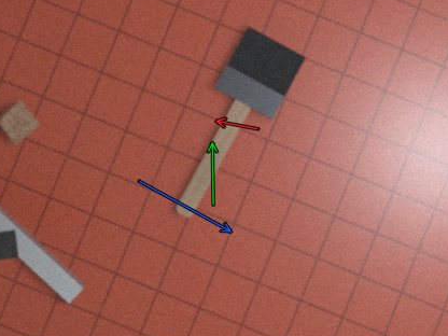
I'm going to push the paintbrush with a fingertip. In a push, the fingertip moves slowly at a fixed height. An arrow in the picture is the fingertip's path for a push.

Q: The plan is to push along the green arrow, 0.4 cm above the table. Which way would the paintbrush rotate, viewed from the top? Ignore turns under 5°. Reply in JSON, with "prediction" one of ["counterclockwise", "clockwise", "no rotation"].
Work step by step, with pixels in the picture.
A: The push goes from (213, 205) to (212, 143).
In the picture, it goes mostly up.
The center of mass is at (243, 103).
The push's line passes left of the center of mass.
Pushing up, left of the center of mass, turns it clockwise.
Answer: {"prediction": "clockwise"}
